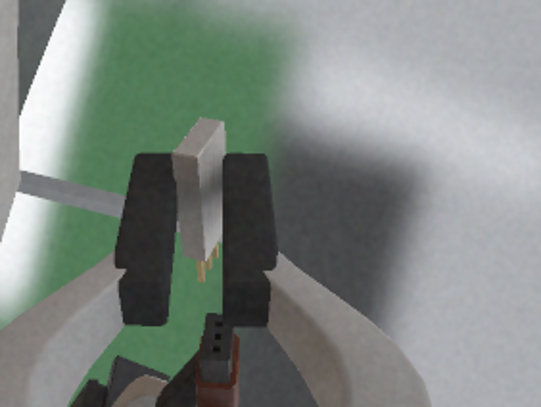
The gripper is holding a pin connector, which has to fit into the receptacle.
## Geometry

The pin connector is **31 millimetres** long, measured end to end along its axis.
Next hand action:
Twist the pin connector 17° anticlockwise, as seen from its rear end. Shift the pin connector 1.3 mm to the right. Then guide it straight in.
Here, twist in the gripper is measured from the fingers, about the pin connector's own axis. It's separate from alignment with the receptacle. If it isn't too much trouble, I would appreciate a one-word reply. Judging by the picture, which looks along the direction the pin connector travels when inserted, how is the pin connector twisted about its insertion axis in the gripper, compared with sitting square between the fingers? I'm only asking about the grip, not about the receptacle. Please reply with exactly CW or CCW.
CW
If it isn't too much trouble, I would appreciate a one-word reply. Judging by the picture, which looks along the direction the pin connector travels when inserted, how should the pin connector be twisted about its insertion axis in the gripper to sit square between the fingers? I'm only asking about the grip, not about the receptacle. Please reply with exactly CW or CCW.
CCW
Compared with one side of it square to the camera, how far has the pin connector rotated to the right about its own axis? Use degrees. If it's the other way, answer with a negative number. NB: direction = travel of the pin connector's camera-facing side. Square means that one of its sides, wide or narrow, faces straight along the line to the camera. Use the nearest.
-25
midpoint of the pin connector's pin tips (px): (208,267)
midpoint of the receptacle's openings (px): (217,336)
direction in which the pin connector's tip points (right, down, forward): [0.05, 0.75, 0.66]
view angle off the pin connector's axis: 44°
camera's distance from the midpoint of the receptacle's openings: 13.3 cm
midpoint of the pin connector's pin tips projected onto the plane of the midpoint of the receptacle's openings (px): (211,335)
